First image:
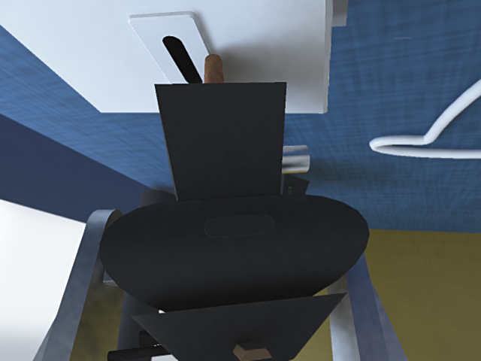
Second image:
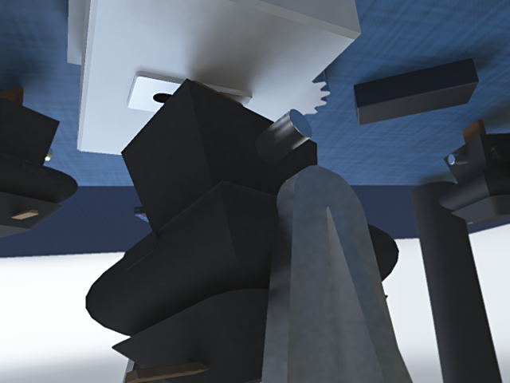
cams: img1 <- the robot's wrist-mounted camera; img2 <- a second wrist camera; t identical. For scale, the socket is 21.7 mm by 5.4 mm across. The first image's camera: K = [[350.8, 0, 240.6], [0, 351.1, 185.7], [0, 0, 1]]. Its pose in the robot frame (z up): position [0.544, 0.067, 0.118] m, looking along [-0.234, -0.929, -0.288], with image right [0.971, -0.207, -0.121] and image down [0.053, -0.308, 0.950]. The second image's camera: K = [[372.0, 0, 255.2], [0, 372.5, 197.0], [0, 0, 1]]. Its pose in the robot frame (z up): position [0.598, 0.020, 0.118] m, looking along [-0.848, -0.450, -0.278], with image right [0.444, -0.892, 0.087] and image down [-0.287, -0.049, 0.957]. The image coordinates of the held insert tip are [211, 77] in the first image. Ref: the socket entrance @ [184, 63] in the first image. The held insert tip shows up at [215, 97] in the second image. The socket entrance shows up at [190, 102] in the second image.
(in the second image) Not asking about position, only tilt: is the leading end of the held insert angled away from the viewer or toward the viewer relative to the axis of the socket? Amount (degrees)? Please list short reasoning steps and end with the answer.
If it were straight, the held insert would be seen about 58° from end-on
It's seen about 47° from end-on
Its tail end leans 58 - 47 = 11° toward the viewer, so its leading end points away from the viewer
Answer: Away, 11 deg
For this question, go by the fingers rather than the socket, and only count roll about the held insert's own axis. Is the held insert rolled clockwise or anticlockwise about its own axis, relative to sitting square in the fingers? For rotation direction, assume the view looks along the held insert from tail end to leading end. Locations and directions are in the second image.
Clockwise
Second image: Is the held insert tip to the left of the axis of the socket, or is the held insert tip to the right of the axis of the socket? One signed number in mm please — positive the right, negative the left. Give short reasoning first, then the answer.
Leading end at [215, 97], socket at [190, 102]
Gap along the axis ≈ 1.1 mm
Pushed straight in, it lands at [215, 94]
Its miss has a component of 25.8 px to the right
Scale that way ≈ 3.46 px/mm
Offset = 25.8 / 3.46 = 7.5 mm
Answer: 7.5
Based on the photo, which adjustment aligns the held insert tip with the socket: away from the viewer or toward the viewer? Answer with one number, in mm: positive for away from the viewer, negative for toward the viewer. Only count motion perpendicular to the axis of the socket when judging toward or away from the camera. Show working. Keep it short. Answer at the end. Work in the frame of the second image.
The second image: leading end at [215, 97], socket at [190, 102]
The first image: leading end at [211, 77], socket at [184, 63]
Let g be the gap along the axis, d the offset away from the second image's camera, and s the offset to the right in the second image
s ≈ 7.5 mm
In the second image it looks -1.4 mm out along the axis: 0.86 g + 0.51 d - 0.02 s = -1.4
In the first image it looks 8.4 mm across the axis (right is positive): -0.67 d + 0.74 s = 8.4
Solving: g = 1.1 mm, d = -4.3 mm
Answer: 4.3
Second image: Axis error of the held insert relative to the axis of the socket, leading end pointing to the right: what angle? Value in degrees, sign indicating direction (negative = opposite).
-5
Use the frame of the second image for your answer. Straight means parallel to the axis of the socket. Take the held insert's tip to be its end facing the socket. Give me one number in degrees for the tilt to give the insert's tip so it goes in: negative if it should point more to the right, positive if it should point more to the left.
-5°
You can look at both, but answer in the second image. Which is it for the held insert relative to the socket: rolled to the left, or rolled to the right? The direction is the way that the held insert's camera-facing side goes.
Right
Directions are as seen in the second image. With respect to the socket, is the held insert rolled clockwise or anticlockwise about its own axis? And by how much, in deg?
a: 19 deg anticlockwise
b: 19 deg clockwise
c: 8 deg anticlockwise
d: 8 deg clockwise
b
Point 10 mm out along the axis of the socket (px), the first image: [178, 94]
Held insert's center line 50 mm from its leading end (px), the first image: [227, 250]
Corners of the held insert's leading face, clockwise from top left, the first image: [204, 54], [221, 54], [217, 96], [203, 97]
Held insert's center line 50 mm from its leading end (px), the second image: [248, 263]
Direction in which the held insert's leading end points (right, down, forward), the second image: [-0.19, -0.87, 0.46]
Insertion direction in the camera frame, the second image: [-0.09, -0.96, 0.28]
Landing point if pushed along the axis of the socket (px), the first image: [212, 74]
